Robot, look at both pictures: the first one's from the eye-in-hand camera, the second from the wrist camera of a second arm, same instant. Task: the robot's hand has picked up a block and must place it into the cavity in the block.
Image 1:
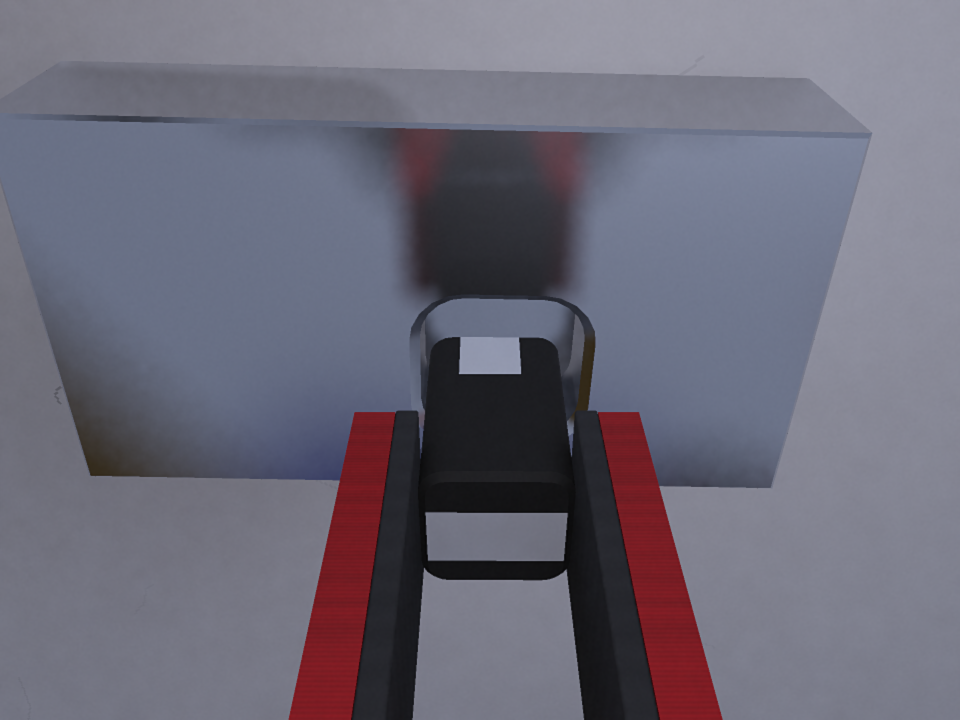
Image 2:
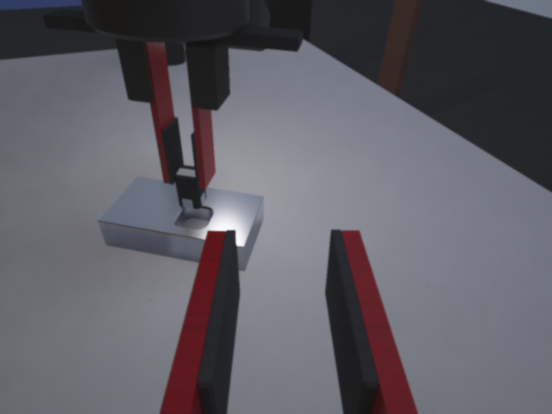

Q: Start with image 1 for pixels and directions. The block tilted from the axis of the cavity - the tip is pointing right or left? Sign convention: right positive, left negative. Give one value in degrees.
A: 0
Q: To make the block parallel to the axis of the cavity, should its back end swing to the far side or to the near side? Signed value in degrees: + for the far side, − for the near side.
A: -2
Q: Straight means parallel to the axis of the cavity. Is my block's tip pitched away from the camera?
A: No.
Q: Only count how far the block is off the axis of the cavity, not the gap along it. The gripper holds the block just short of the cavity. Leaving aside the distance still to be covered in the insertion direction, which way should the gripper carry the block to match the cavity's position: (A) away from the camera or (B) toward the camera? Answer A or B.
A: A
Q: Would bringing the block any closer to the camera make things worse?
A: Yes
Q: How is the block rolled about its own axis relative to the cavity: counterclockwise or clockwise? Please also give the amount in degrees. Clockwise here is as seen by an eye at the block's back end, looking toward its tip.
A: Counterclockwise, 1 deg
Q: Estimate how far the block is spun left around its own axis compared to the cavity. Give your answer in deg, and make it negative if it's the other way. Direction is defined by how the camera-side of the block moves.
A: 1
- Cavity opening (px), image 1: (501,374)
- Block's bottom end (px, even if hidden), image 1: (493,385)
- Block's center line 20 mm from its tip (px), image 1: (495,507)
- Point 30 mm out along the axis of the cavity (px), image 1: (506,545)
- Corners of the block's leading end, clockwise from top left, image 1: (435,338), (552,339), (547,429), (439,429)
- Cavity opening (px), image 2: (193,216)
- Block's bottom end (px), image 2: (193,201)
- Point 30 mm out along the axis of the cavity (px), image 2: (188,178)
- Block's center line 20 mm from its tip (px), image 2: (189,176)
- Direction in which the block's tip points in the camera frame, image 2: [-0.02, 0.75, 0.66]
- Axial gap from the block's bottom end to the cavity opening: 8.7 mm
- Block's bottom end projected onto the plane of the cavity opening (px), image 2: (194,211)
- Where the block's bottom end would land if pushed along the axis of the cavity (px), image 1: (493,346)
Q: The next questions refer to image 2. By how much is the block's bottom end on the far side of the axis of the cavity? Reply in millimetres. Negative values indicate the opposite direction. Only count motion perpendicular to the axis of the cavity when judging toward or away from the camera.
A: 4.4
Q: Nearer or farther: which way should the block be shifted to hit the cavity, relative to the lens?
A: Nearer
